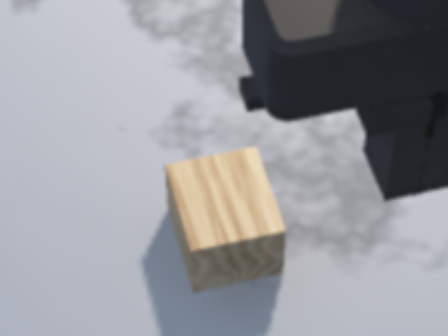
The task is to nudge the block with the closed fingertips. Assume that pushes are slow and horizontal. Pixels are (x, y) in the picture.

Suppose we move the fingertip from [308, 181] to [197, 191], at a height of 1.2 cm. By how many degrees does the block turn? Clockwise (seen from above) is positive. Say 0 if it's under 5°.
-34

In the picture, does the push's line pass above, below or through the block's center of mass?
Above it

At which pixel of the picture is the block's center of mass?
[224, 219]

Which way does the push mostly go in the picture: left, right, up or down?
left
